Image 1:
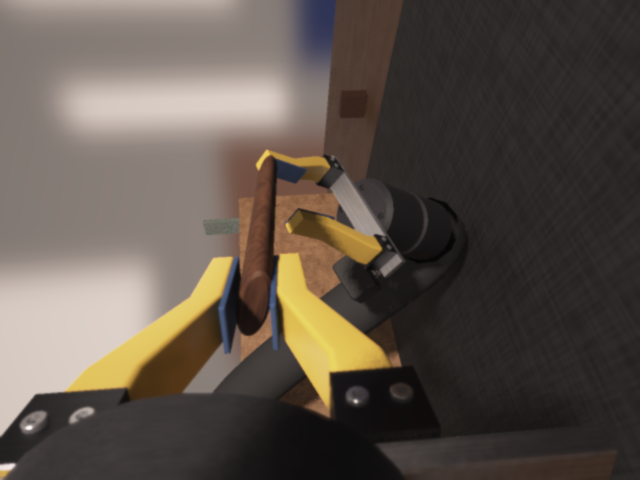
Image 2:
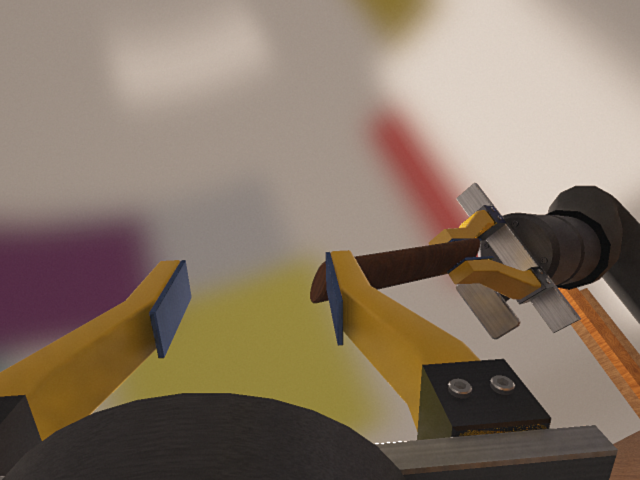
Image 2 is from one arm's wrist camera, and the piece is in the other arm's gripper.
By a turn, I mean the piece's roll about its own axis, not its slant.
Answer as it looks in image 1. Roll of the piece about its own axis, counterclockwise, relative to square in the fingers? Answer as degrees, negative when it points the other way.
-15.4

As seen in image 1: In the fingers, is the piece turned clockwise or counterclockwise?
clockwise

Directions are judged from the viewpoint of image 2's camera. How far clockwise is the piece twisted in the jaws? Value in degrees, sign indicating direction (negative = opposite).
-15.4

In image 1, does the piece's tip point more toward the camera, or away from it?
away

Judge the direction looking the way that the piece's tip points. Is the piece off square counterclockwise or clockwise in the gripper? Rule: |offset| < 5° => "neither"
clockwise
